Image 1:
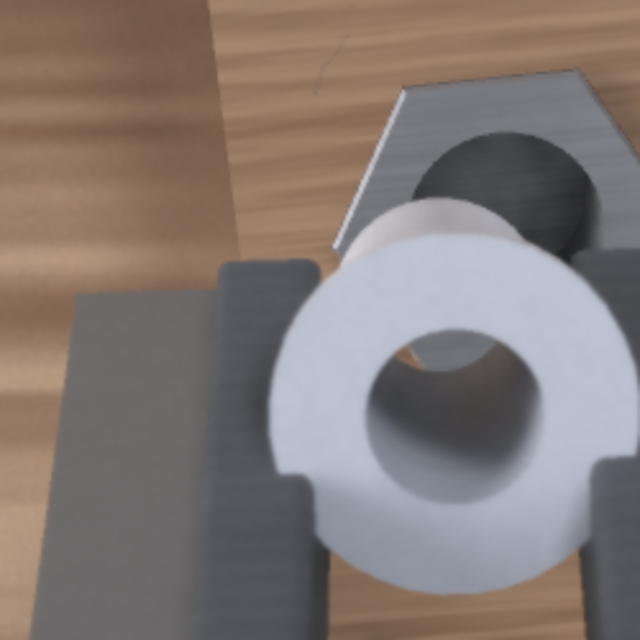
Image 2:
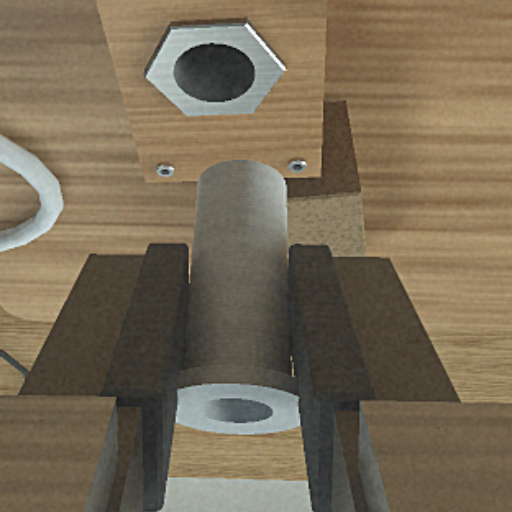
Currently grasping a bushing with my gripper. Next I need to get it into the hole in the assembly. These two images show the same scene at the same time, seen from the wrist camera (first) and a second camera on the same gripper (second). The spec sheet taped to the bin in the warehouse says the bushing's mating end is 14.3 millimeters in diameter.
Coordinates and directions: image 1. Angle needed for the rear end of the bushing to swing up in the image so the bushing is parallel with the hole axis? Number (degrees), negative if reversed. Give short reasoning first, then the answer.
Tip at (439, 303)
30 mm back along its center line: (453, 404)
If it were straight, that would be at (440, 421)
The difference has a component of 16.7 px up in the image
At about 18.1 px/mm, that's 16.7 / 18.1 = 0.9 mm
Its rear end leans asin(0.9 / 30) = 2° that way, so its tip points down in the image
=> -2
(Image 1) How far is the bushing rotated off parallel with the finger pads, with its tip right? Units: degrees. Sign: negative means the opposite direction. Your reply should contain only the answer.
-1
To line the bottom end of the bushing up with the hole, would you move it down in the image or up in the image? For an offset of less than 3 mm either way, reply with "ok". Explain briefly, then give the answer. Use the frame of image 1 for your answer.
Tip at (439, 303), hole at (505, 231)
Gap along the axis ≈ 26.1 mm
Pushed straight in, it lands at (438, 234)
Its miss has a component of 3.2 px down in the image
Scale that way ≈ 12.38 px/mm
Offset = 3.2 / 12.38 = 0.3 mm
=> ok
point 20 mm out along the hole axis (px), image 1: (515, 281)
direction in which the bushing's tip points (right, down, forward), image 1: [-0.01, -0.23, 0.97]
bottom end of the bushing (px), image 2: (241, 186)
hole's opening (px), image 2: (214, 74)
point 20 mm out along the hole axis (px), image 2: (210, 156)
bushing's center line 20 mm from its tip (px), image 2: (238, 308)
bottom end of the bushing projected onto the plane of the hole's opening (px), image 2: (241, 73)
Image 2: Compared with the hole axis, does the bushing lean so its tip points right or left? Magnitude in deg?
1° right
